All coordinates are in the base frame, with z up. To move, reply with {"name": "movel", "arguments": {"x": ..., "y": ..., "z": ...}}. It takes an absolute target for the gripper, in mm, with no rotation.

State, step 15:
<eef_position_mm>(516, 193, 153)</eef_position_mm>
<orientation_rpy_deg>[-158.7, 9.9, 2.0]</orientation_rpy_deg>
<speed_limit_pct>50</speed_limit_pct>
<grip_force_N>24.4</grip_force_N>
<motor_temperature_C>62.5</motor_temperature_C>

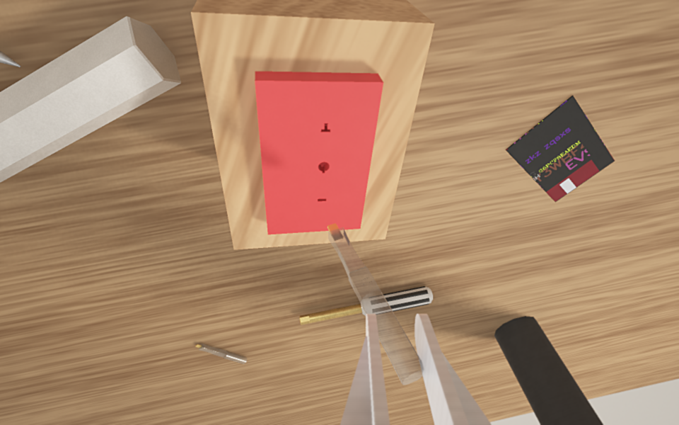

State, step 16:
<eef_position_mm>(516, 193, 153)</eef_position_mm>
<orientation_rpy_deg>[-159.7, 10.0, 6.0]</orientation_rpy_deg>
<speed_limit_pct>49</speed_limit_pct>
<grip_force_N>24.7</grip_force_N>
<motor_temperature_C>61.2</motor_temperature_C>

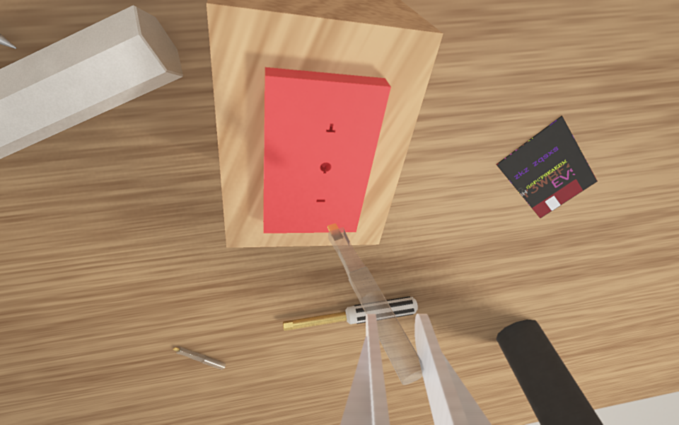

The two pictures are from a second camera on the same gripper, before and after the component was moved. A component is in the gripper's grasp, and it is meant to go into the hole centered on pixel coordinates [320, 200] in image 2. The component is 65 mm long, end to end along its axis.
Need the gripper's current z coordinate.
153
